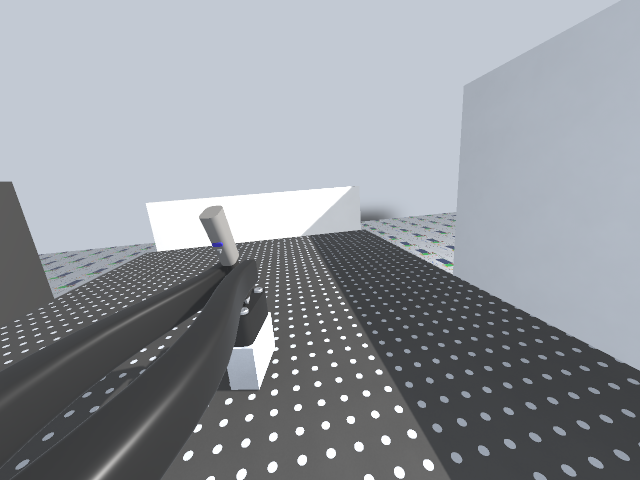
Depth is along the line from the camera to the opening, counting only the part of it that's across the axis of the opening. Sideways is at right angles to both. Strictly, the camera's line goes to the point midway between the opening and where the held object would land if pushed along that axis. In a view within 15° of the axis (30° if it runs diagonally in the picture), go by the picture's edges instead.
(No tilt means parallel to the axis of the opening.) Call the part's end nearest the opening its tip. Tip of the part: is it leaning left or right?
Right.
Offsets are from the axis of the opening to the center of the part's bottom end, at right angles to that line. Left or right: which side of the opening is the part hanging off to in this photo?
right
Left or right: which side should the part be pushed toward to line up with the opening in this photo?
left
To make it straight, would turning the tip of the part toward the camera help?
Yes
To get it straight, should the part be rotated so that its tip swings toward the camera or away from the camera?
Toward the camera
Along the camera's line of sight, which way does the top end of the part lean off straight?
Toward the camera
